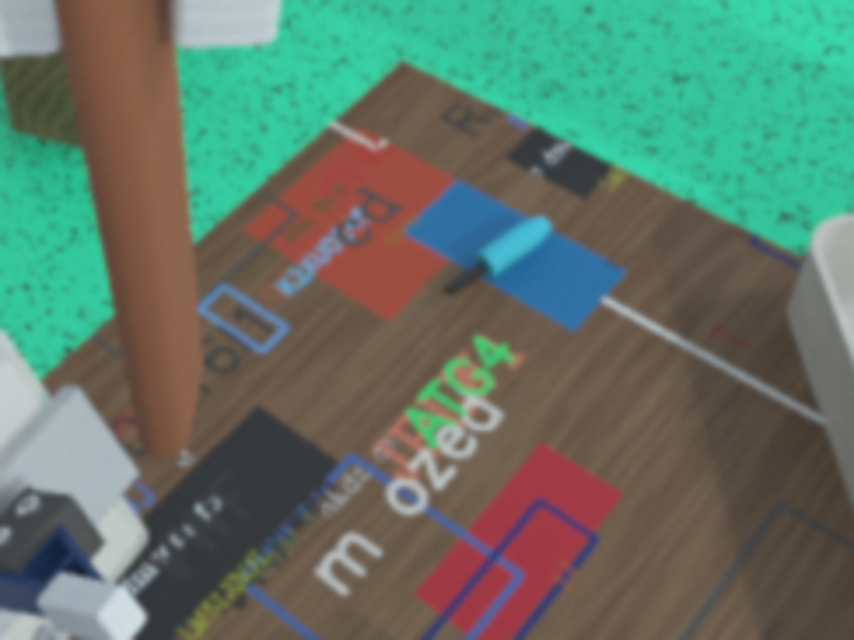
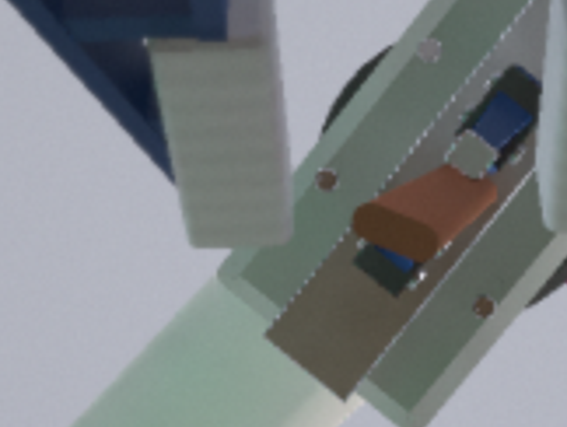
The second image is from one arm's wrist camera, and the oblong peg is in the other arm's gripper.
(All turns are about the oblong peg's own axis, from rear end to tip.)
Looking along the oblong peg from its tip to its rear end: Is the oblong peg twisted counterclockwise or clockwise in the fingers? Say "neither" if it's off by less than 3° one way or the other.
Counterclockwise
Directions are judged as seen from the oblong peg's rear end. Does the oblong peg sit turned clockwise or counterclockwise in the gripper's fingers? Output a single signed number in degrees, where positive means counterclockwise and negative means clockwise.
-17
